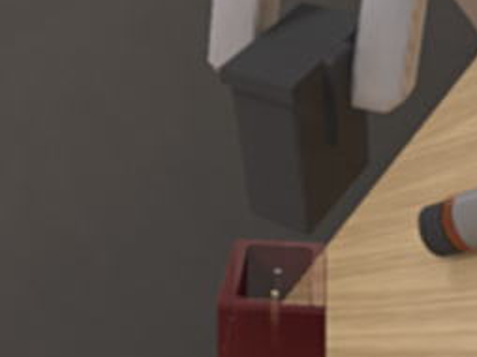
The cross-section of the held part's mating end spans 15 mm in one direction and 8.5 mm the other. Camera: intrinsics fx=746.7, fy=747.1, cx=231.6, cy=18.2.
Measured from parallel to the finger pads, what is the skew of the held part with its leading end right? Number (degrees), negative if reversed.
6
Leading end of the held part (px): [311, 187]
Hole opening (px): [276, 270]
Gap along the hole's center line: 11.8 mm
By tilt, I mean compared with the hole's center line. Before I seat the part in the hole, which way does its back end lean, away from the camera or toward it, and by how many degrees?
Toward the camera, by 21 degrees.
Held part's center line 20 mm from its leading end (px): [297, 41]
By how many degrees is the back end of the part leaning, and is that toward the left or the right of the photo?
5°, toward the left.
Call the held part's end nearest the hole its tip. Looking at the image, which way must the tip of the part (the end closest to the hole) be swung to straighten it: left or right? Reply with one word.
left
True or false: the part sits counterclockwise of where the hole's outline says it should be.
False.
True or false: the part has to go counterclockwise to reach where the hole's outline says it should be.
True.
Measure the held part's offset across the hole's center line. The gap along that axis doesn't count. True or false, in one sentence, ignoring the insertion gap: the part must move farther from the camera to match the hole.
True, it must move farther from the camera.
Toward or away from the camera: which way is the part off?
Toward the camera
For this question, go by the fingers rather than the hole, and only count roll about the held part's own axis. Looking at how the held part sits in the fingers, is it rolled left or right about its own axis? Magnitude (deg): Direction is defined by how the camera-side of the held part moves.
Left, 14 degrees
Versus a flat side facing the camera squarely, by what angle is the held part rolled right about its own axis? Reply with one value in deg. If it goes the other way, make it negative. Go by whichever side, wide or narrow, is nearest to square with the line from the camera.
-35
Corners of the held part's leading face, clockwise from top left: [313, 143], [372, 162], [309, 238], [246, 213]
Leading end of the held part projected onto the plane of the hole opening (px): [310, 280]
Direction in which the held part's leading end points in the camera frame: [0.12, 0.88, 0.45]
